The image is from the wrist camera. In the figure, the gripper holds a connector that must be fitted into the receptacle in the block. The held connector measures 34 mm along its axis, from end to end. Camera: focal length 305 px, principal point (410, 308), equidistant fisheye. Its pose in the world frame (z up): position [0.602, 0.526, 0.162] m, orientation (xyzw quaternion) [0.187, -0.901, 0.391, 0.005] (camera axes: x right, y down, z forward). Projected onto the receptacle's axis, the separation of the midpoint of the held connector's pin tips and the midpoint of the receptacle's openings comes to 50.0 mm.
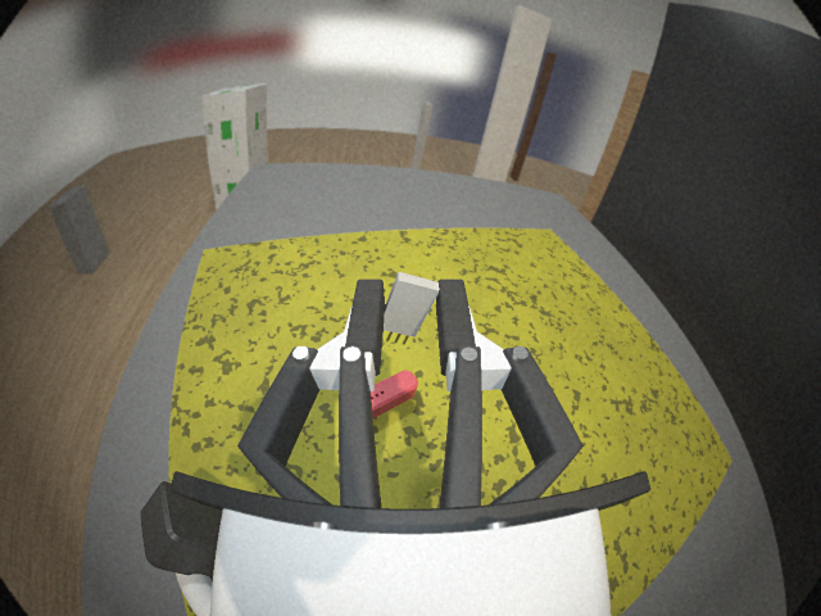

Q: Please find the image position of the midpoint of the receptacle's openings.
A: (374, 396)
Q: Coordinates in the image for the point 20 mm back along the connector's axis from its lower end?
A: (406, 308)
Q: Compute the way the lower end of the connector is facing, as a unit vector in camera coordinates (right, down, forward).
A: [-0.32, 0.68, 0.66]
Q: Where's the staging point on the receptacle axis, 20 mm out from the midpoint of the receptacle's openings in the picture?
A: (376, 377)
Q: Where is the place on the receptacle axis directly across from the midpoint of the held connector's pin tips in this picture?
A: (381, 339)
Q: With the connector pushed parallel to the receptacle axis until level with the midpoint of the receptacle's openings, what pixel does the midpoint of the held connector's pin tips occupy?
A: (381, 397)
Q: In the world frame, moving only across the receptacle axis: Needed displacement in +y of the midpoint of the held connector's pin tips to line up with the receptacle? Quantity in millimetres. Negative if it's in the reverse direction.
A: 1
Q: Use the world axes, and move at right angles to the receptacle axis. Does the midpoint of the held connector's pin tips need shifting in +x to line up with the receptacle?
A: yes
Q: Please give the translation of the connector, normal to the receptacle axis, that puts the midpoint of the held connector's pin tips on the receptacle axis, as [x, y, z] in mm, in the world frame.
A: [4.0, 1.1, 0.0]
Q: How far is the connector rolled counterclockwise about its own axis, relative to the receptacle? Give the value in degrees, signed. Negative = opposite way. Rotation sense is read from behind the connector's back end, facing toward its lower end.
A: -36
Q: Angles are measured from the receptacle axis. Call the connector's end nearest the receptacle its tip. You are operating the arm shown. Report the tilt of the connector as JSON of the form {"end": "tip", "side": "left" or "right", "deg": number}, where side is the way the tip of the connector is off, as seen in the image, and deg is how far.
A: {"end": "tip", "side": "left", "deg": 10}
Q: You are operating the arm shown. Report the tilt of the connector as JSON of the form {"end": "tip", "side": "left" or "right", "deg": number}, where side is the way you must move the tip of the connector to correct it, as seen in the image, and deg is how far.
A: {"end": "tip", "side": "right", "deg": 10}
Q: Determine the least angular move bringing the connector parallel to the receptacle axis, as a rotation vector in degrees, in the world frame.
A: [-4, 9, 0]
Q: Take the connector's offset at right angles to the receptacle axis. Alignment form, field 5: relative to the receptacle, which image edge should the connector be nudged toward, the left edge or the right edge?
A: Left edge
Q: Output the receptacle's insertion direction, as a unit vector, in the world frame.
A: [0.00, 0.00, -1.00]
